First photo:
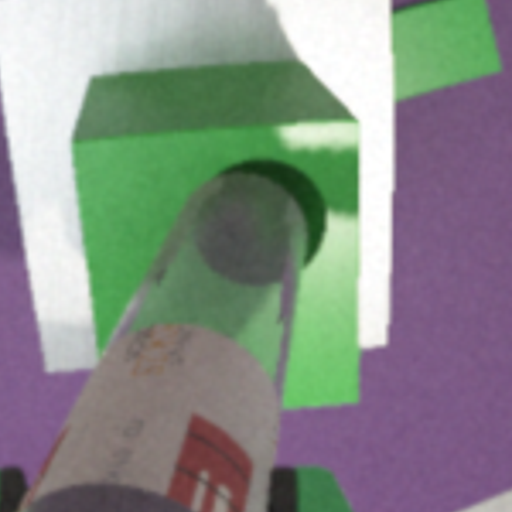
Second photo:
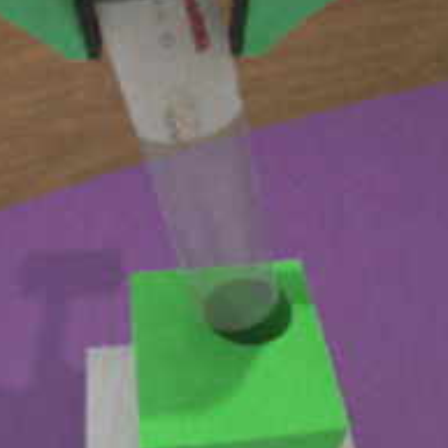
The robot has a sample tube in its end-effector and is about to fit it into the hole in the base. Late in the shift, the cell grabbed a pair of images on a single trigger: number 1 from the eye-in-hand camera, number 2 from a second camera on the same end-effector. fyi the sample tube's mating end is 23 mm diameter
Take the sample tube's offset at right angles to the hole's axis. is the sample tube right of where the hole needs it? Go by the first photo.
no

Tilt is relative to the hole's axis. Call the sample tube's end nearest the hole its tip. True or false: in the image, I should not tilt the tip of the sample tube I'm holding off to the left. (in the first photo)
False

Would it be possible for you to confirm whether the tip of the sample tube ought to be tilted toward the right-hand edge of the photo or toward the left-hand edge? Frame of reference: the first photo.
It ought to be tilted toward the left-hand edge.

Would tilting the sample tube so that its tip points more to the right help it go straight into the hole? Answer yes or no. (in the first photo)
no

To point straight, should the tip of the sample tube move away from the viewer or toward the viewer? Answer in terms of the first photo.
toward

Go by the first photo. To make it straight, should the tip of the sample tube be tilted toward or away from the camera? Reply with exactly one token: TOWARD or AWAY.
TOWARD

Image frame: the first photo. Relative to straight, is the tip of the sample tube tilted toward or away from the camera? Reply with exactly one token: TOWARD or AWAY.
AWAY
